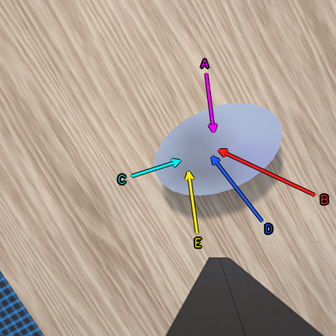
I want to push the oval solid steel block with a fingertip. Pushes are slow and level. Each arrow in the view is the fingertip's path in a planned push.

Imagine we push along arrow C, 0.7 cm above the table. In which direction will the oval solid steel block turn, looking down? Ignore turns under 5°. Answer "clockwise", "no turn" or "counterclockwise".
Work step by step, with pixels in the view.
The push goes from (132, 176) to (179, 161).
In the view, it goes mostly right.
The center of mass is at (216, 149).
The push's line passes through the center of mass.
Pushing right, through the center of mass, slides it with almost no turn.
Answer: no turn
